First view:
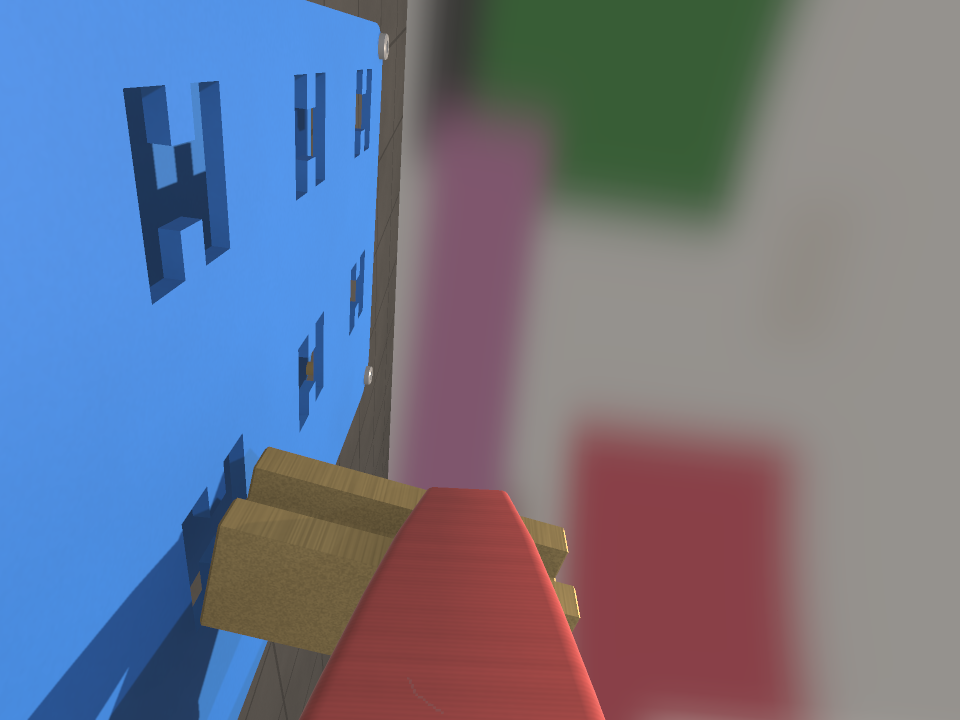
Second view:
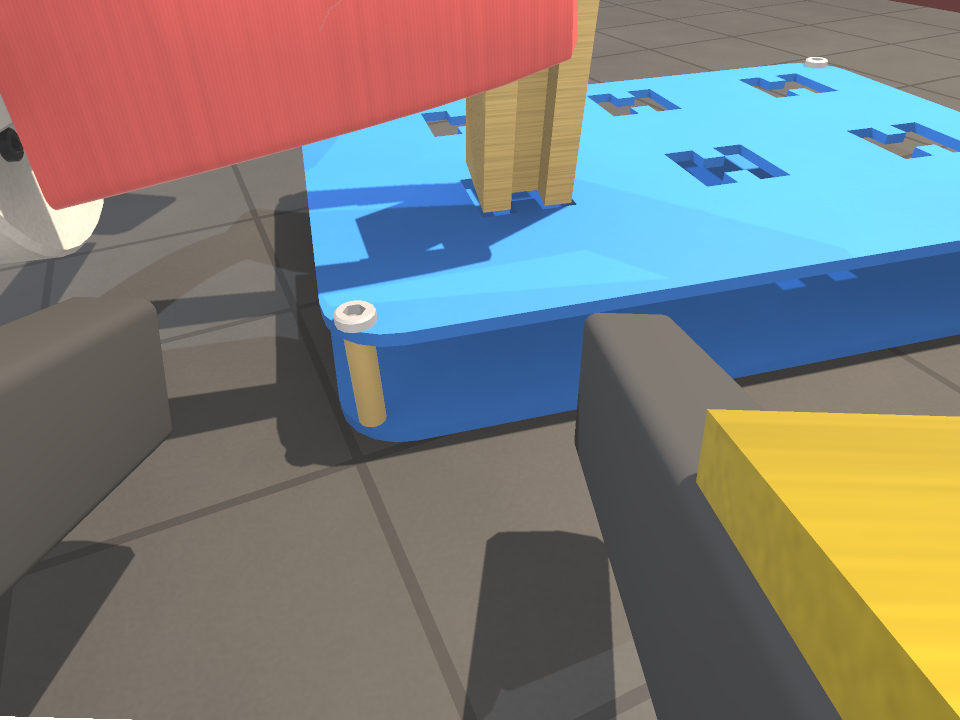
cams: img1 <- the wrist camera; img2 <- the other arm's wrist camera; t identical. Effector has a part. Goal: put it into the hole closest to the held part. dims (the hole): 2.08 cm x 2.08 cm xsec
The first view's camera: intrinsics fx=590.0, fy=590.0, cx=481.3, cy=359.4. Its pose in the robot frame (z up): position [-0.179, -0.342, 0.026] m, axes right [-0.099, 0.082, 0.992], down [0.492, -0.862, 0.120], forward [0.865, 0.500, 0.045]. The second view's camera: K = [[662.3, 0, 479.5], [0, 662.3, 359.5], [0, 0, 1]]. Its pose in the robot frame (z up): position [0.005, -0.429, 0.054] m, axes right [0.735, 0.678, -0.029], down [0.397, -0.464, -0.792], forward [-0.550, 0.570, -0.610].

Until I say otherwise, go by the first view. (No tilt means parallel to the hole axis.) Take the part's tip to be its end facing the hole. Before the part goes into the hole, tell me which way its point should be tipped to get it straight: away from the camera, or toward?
Away
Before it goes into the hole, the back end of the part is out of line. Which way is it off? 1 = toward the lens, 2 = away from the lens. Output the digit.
2
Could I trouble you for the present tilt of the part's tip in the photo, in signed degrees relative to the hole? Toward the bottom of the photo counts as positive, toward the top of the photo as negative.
-8°
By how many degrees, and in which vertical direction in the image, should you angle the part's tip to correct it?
8° down
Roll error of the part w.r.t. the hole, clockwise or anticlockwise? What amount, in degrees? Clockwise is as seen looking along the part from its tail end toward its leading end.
clockwise, 3 degrees
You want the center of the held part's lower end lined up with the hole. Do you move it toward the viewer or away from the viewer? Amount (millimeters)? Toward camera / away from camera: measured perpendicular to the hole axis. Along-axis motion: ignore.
toward, 0.2 mm
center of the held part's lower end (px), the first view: (234, 530)
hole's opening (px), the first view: (220, 528)
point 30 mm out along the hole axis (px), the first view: (417, 549)
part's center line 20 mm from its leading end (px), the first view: (362, 562)
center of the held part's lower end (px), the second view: (516, 183)
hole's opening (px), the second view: (516, 191)
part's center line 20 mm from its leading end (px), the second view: (522, 96)
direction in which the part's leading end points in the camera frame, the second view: [-0.01, 0.66, 0.75]
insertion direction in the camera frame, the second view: [0.03, 0.79, 0.61]
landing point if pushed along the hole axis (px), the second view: (516, 192)
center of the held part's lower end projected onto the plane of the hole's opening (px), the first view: (221, 528)
